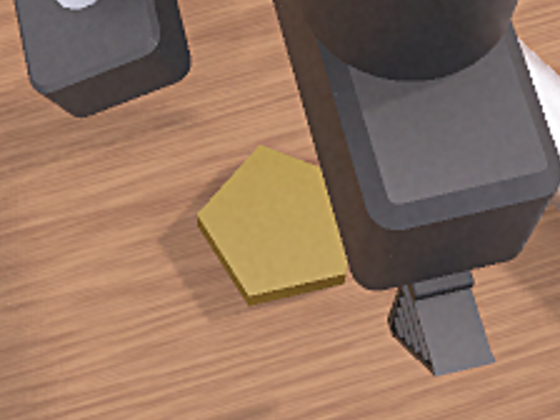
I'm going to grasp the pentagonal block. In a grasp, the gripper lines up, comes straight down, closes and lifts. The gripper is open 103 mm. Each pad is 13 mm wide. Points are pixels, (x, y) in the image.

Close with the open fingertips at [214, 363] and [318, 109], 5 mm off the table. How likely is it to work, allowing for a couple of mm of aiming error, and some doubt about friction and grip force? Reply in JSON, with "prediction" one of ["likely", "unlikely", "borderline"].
{"prediction": "likely"}
